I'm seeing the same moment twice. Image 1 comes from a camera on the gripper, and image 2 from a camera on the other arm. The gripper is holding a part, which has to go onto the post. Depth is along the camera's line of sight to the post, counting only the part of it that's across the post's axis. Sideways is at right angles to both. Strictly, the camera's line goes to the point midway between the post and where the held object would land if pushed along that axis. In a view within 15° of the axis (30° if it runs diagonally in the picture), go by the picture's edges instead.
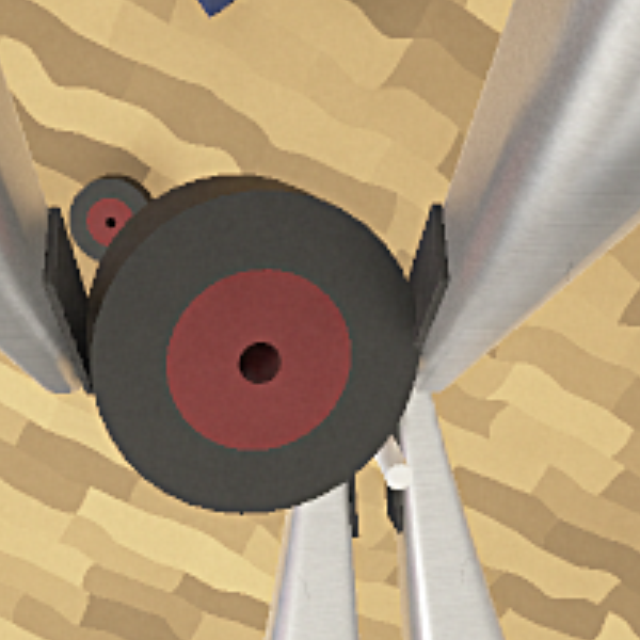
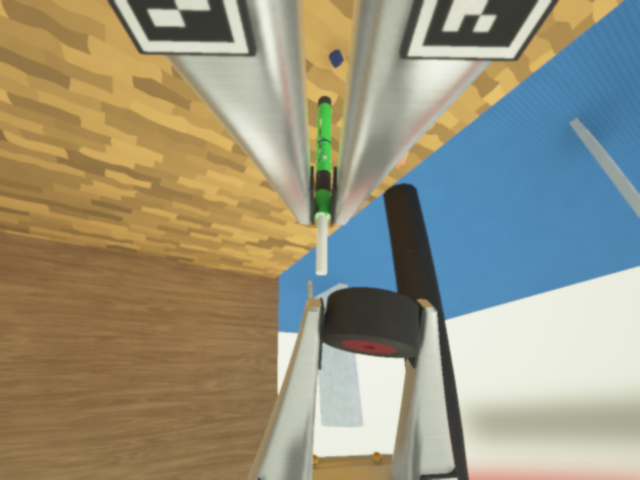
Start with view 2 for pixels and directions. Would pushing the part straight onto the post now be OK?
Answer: Not yet. Swing the part's rear end 8° to the right, pivoting on its leading end. Shift the part 18 mm to the left and 27 mm nearer to the camera. Then slide it straight on.
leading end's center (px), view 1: [232, 323]
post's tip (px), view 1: [399, 477]
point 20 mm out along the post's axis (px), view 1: [434, 545]
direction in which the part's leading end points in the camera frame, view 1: [-0.17, -0.37, 0.91]
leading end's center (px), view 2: [371, 303]
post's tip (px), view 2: [321, 273]
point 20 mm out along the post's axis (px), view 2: [320, 334]
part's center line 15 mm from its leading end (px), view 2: [368, 341]
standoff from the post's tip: 3 mm
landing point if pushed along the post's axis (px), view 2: [371, 297]
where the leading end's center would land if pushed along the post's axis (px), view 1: [231, 318]

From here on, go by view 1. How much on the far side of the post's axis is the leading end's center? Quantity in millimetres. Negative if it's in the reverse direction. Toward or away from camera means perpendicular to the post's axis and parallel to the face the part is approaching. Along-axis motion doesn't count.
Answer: -30

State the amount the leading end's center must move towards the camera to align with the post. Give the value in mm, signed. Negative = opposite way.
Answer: -30
